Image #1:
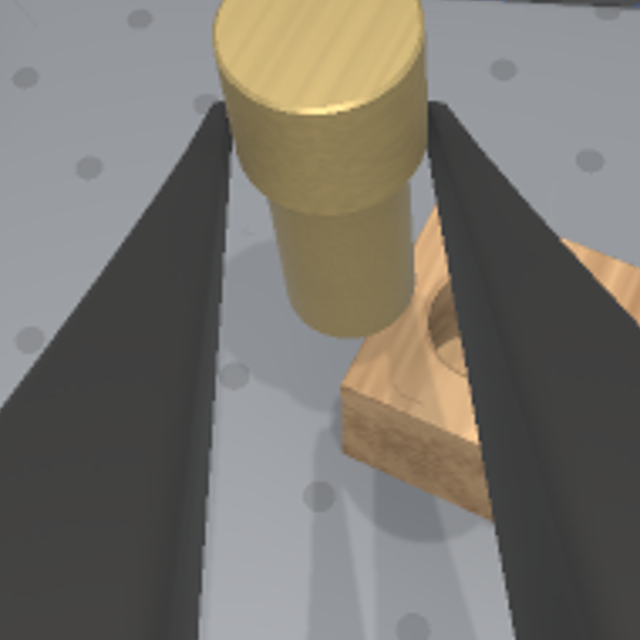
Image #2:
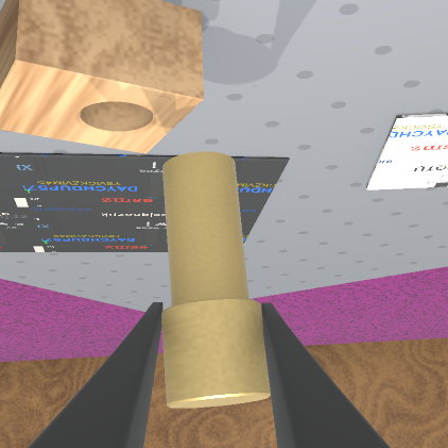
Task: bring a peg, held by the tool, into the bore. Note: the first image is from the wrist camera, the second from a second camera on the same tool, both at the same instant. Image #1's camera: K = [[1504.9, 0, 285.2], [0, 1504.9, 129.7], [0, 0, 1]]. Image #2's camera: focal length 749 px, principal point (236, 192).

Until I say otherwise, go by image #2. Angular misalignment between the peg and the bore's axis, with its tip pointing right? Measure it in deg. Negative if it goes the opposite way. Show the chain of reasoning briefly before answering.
Tip at (198, 166)
50 mm back along its center line: (216, 371)
If it were straight, that would be at (204, 372)
The difference has a component of 12.4 px right
At about 4.44 px/mm, that's 12.4 / 4.44 = 2.8 mm
Its rear end leans asin(2.8 / 50) = 3° that way, so its tip points left
=> -3
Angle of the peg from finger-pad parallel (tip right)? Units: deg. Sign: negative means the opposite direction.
-6
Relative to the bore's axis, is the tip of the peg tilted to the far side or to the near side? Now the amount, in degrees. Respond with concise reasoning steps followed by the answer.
Tip at (198, 166)
50 mm back along its center line: (216, 371)
If it were straight, that would be at (204, 372)
The difference has a component of 0.2 px to the near side
At about 0.6 px/mm, that's 0.2 / 0.6 = 0.3 mm
Its rear end leans asin(0.3 / 50) = 0° that way
=> 0°
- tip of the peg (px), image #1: (350, 280)
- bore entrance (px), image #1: (491, 320)
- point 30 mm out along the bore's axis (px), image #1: (507, 211)
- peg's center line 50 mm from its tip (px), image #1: (322, 61)
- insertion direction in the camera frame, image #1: [0.04, 0.58, 0.82]
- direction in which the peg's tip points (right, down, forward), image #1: [0.10, 0.57, 0.82]
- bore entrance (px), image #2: (116, 119)
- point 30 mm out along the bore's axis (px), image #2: (115, 233)
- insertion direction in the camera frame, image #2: [-0.04, -0.94, 0.34]
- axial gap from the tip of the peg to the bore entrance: 13.4 mm
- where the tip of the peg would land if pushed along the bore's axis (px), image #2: (197, 117)
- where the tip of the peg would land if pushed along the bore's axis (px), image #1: (351, 325)
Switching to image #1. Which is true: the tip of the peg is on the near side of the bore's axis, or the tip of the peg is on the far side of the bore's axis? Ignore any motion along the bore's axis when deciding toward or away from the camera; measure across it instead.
near side
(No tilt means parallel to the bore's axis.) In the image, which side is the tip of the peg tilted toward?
Right
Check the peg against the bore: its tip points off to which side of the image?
Right
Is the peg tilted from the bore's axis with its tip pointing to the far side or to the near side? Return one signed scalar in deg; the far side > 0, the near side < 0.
1
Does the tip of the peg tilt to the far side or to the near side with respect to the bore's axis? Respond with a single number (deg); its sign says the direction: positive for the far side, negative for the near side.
1
